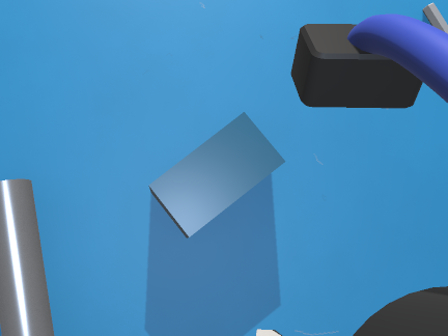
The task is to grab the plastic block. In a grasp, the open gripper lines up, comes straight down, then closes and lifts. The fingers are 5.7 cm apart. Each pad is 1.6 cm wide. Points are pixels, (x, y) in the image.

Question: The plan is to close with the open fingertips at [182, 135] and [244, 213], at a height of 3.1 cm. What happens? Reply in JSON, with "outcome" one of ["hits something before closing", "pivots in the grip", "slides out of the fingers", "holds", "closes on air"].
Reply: {"outcome": "holds"}
